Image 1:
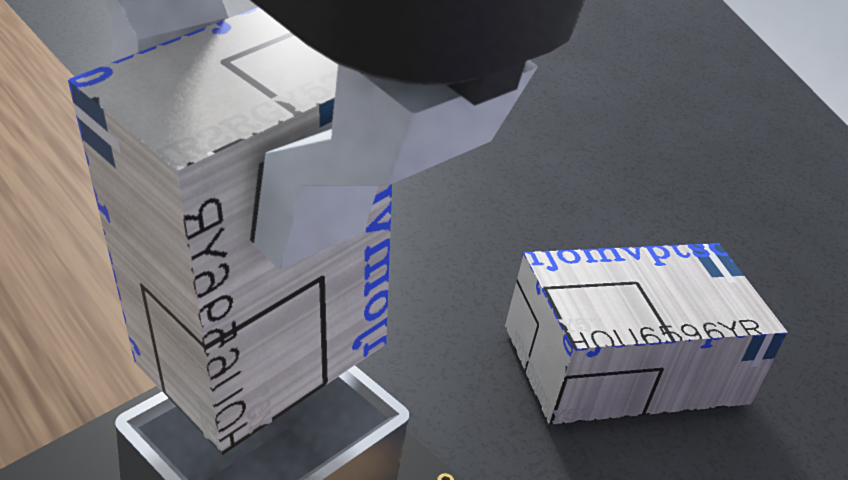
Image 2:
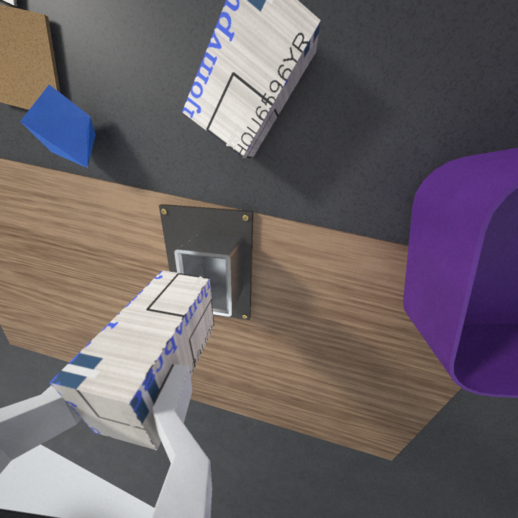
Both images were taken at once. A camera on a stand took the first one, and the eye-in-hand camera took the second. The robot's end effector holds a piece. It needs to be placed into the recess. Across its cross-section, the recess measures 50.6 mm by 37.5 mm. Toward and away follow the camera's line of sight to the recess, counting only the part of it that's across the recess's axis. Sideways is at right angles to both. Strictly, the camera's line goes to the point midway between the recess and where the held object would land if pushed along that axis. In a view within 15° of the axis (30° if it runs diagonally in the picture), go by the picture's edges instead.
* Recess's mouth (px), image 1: [267, 417]
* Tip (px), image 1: [262, 353]
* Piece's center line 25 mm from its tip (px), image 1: [255, 279]
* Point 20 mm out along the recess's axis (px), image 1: [270, 361]
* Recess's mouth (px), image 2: [204, 284]
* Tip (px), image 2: [189, 299]
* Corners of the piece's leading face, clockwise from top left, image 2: [162, 270], [209, 277], [214, 325], [173, 318]
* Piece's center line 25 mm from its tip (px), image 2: [172, 325]
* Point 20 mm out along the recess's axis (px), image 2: [193, 298]
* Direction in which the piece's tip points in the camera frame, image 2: [0.19, -0.51, 0.84]
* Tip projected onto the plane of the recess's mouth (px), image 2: [201, 285]
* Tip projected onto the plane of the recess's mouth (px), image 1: [259, 413]
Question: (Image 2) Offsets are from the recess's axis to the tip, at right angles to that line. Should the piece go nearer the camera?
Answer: Yes
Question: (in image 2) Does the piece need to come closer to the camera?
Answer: Yes.
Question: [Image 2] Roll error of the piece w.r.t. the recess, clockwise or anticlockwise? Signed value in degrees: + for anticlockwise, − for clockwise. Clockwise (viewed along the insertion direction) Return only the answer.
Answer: -2
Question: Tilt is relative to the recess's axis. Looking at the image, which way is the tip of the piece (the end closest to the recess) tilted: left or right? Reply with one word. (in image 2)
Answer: left
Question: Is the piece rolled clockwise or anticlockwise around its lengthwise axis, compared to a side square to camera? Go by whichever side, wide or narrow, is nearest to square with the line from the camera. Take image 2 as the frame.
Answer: Anticlockwise
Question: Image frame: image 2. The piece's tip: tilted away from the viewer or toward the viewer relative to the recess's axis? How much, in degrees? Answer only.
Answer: 6° toward
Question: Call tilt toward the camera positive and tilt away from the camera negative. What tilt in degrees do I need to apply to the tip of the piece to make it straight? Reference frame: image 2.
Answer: -6°
